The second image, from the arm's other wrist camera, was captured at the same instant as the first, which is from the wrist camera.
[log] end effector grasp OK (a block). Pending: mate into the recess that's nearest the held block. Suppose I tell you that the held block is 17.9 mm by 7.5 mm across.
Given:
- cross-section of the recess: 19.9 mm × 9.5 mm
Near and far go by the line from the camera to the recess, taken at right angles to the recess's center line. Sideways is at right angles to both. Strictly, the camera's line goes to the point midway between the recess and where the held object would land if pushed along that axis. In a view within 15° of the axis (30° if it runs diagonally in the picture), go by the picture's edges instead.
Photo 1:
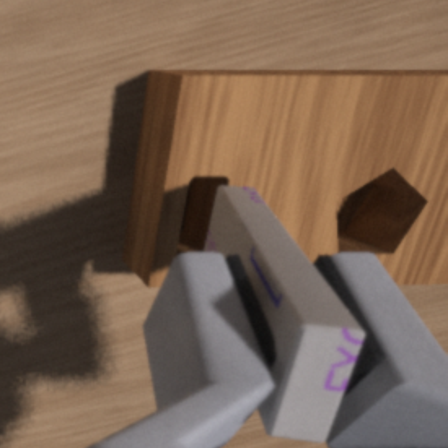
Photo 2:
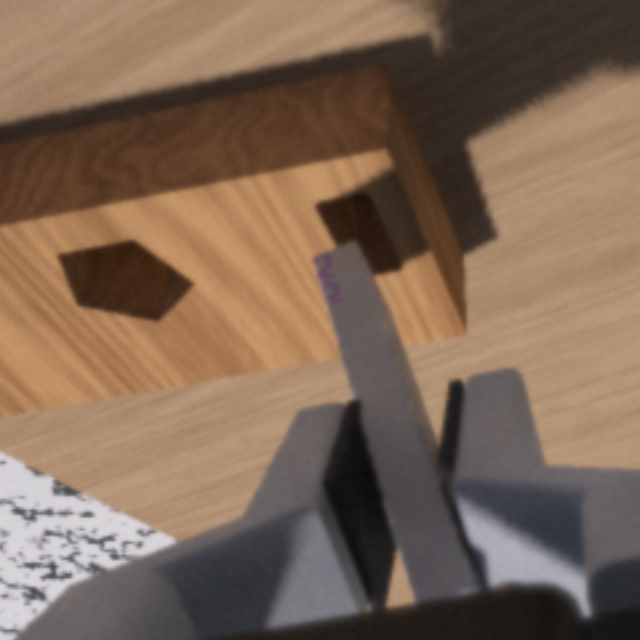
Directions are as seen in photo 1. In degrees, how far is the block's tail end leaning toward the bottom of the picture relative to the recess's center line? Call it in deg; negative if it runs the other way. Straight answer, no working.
11

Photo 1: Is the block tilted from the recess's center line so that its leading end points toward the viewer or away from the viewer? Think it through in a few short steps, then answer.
Leading end at (227, 224)
50 mm back along its center line: (285, 334)
If it were straight, that would be at (389, 322)
The difference has a component of 60.0 px toward the viewer
At about 5.57 px/mm, that's 60.0 / 5.57 = 10.8 mm
Its tail end leans asin(10.8 / 50) = 12° that way, so its leading end points away from the viewer
=> Away

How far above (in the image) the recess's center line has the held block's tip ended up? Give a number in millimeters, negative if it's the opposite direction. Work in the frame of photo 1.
1.6

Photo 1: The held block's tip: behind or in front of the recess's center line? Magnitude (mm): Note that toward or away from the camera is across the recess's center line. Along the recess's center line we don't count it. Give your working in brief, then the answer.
Photo 1: leading end at (227, 224), recess at (202, 218)
Photo 2: leading end at (352, 284), recess at (361, 237)
Let g be the gap along the axis, d the offset away from photo 1's camera, and s the offset downward in photo 1
s ≈ -1.6 mm
In photo 1 it looks 5.2 mm out along the axis: 0.5 g + 0.86 d + 0.01 s = 5.2
In photo 2 it looks 7.5 mm out along the axis: 0.74 g - 0.1 d - 0.66 s = 7.5
Solving: g = 8.8 mm, d = 0.9 mm
=> Behind, 0.9 mm
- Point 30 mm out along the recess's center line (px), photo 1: (271, 261)
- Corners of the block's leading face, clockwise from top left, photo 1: (220, 187), (251, 189), (234, 261), (204, 258)
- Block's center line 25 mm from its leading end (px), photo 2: (389, 396)
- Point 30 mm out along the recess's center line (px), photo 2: (355, 387)
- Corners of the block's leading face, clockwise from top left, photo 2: (315, 256), (352, 241), (387, 309), (352, 323)
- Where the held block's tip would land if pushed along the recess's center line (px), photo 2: (354, 243)
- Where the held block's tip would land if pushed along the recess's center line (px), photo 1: (209, 214)

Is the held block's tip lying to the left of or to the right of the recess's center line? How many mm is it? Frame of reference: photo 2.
Left, 1.1 mm

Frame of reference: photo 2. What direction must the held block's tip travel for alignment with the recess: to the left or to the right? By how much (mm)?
Right, 1.1 mm
